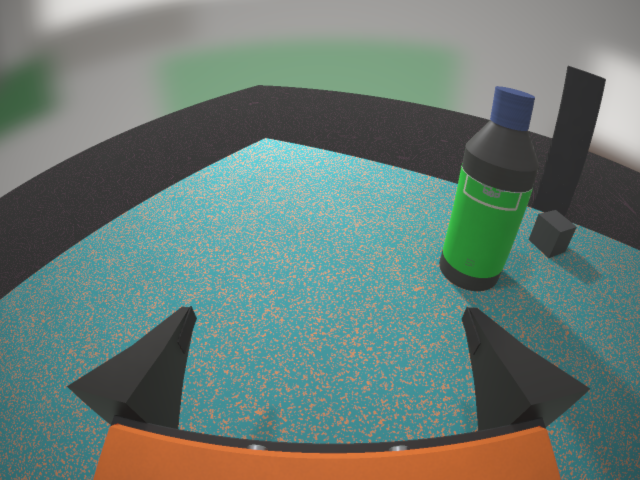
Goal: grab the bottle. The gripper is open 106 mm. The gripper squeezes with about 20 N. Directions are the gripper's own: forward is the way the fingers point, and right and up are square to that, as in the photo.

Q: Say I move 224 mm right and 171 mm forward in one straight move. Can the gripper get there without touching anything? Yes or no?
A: No
